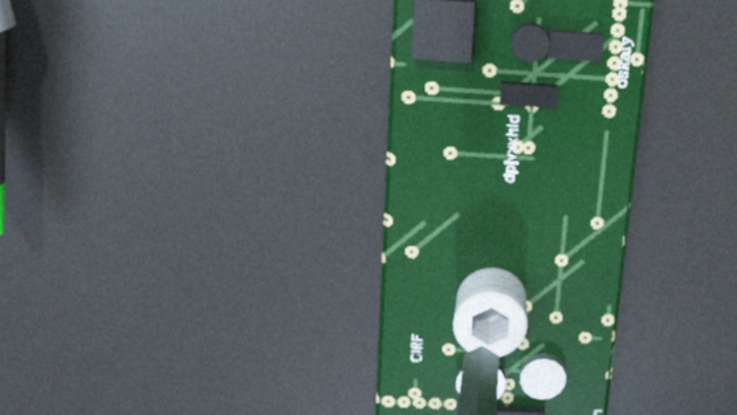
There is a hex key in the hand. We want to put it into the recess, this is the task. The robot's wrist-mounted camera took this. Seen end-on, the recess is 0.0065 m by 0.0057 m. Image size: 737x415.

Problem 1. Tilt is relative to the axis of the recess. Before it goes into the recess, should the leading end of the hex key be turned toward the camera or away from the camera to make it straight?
toward
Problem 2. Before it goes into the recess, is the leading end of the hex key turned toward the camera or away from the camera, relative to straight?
away
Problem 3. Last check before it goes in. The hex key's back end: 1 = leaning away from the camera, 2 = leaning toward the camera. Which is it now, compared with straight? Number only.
2
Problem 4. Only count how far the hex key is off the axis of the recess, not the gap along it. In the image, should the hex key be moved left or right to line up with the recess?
Right
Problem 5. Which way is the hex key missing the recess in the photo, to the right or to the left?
It's missing it to the left.
